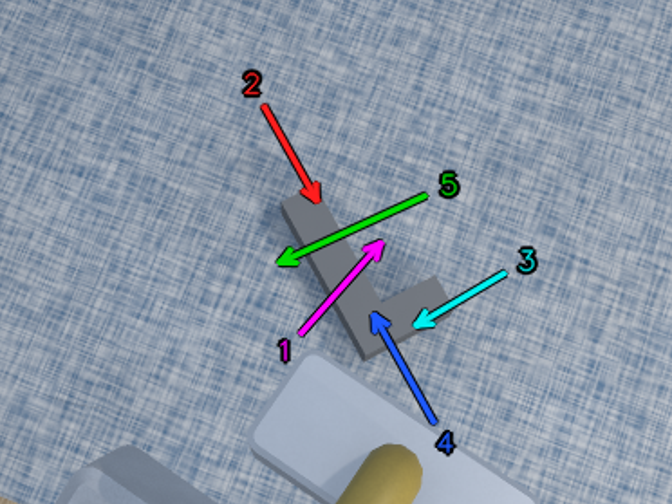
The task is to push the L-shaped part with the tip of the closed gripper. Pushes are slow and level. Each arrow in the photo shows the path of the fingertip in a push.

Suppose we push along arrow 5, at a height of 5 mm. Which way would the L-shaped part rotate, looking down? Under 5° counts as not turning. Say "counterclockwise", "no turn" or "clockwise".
counterclockwise
